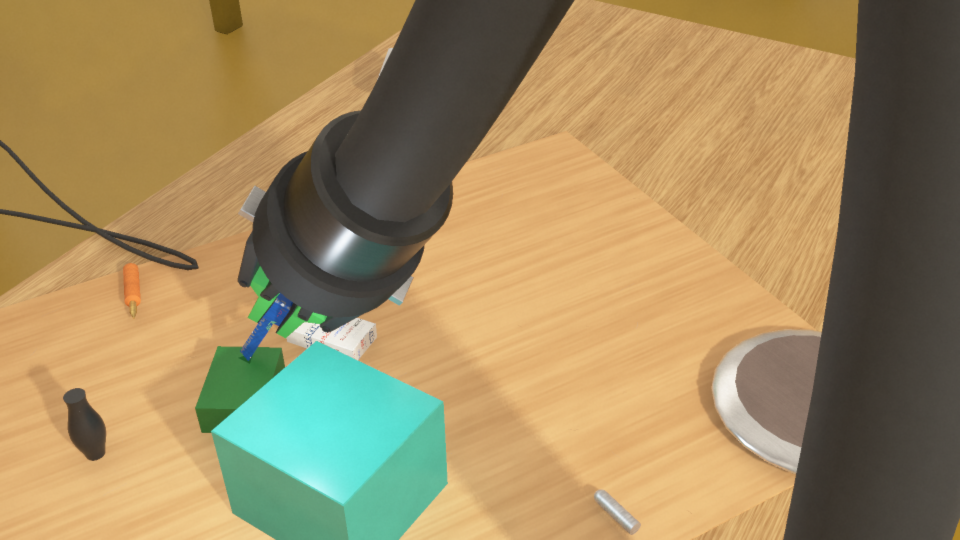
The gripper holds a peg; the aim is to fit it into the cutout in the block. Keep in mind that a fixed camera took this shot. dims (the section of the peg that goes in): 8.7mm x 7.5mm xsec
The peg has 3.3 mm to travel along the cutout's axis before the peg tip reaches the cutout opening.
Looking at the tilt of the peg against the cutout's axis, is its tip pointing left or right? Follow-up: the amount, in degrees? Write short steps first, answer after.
Tip at (246, 355)
50 mm back along its center line: (280, 304)
If it were straight, that would be at (233, 294)
The difference has a component of 44.0 px right
At about 1.7 px/mm, that's 44.0 / 1.7 = 25.9 mm
Its rear end leans asin(25.9 / 50) = 31° that way, so its tip points left
Answer: left, 31°

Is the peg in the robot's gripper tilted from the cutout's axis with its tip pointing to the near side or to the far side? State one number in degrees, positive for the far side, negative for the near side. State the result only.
12

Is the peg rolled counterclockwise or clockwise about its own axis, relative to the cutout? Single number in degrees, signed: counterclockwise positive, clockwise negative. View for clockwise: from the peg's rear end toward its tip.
-5

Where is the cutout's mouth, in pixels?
(247, 358)

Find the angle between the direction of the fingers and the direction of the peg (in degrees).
23°

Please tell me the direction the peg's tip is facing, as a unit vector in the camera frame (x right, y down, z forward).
[-0.53, 0.66, 0.53]

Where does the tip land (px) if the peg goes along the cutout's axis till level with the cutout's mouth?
(247, 359)

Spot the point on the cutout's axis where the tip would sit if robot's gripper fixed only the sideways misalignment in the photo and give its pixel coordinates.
(246, 354)
